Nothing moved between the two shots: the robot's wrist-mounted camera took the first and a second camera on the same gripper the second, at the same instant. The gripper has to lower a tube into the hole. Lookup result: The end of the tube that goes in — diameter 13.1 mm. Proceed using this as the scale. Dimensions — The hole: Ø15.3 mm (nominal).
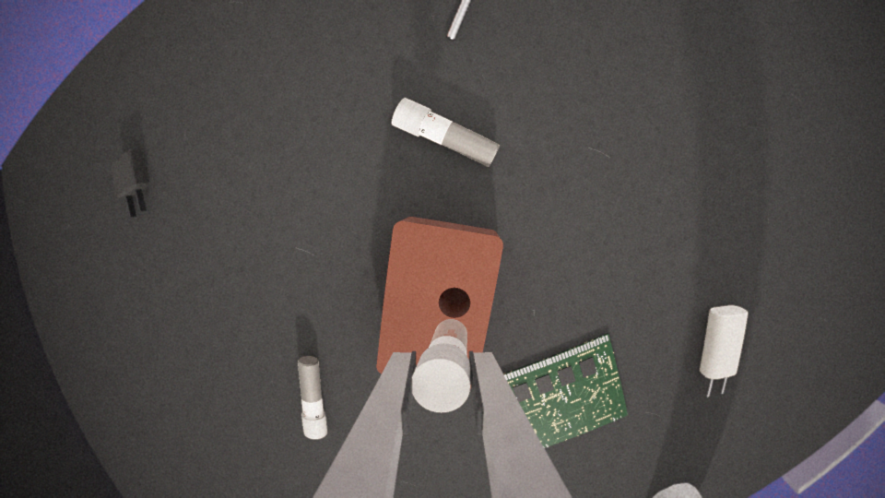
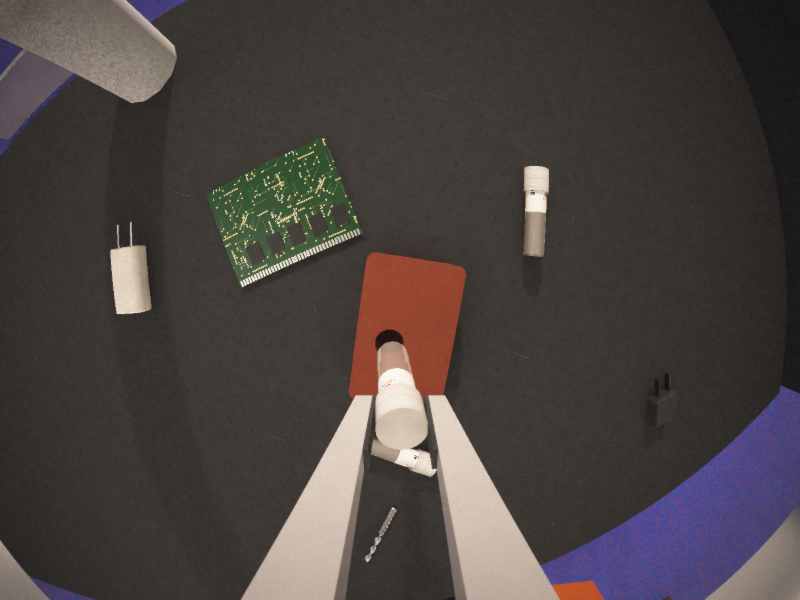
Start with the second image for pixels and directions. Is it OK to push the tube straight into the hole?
Not yet. Swing the tube's back end 6.7° toward the camera, pivoting on its leading end. Shift the tube 3.7 mm away from the camera. Then guide it straight in.
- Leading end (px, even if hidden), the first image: (451, 334)
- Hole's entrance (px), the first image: (454, 302)
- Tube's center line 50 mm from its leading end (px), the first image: (441, 380)
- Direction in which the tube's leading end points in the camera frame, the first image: [0.07, -0.04, 1.00]
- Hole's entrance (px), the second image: (389, 343)
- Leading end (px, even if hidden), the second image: (392, 354)
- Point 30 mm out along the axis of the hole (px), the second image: (391, 362)
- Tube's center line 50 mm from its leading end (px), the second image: (401, 421)
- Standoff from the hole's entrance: 31.1 mm
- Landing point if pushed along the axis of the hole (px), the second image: (389, 336)
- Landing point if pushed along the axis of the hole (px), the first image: (454, 310)
